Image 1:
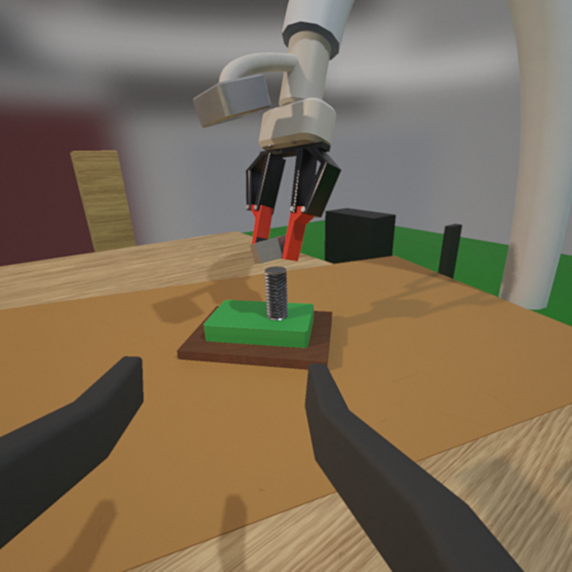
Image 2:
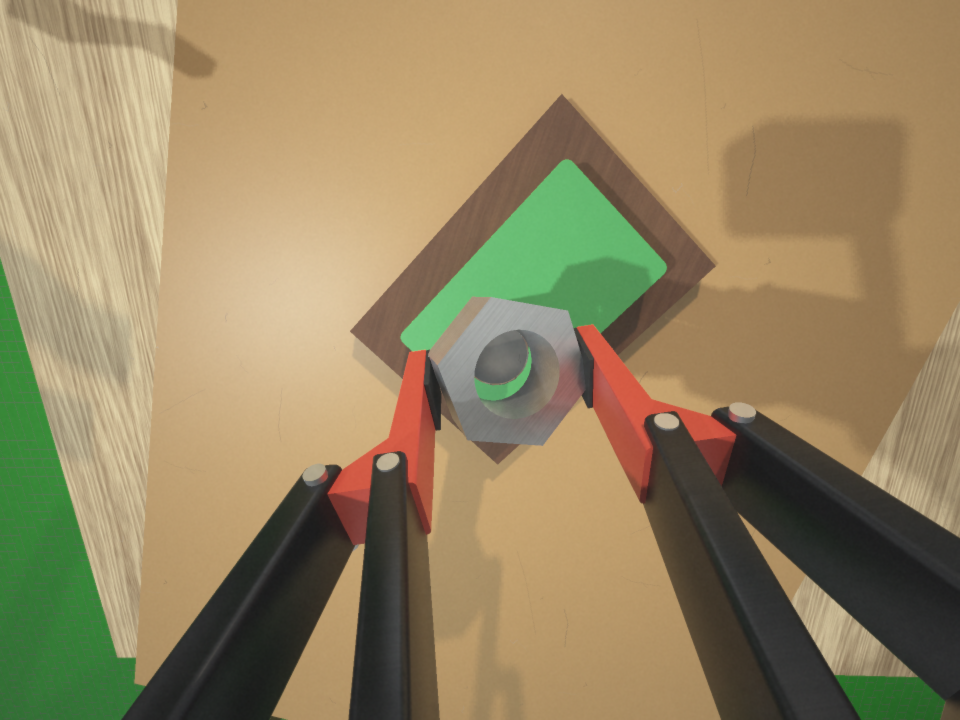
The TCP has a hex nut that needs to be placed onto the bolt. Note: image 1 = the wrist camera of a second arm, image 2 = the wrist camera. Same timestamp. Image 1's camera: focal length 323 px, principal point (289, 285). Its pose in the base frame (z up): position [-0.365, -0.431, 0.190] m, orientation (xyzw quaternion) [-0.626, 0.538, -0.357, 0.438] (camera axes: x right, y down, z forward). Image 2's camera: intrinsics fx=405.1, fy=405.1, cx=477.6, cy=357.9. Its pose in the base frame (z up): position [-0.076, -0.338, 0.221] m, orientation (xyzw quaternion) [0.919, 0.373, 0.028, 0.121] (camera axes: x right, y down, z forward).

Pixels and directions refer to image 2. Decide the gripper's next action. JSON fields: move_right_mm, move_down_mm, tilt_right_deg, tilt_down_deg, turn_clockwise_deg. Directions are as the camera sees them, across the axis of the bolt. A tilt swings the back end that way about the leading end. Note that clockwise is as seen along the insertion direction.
{"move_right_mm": 0.0, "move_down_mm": -0.2, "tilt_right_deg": -17, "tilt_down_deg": 5, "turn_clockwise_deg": 0}
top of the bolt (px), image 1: (275, 269)
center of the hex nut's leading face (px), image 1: (275, 258)
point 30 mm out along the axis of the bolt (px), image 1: (274, 241)
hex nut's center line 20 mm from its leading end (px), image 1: (269, 239)
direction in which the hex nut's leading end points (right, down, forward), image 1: [0.26, 0.95, 0.16]
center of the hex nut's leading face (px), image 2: (495, 362)
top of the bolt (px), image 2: (495, 353)
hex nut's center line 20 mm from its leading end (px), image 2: (517, 374)
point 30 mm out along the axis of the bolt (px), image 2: (495, 379)
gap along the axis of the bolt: 11.7 mm
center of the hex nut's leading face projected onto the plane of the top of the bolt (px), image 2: (495, 354)
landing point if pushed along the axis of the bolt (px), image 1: (275, 269)
